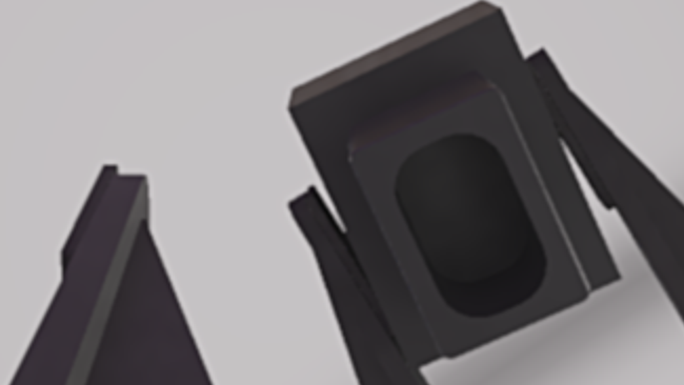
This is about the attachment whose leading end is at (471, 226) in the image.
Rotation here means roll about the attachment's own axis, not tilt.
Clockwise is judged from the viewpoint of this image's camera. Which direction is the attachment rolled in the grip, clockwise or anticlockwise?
Clockwise
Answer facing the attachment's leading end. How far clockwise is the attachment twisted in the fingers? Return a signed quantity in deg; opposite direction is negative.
7
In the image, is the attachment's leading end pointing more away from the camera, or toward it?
Toward
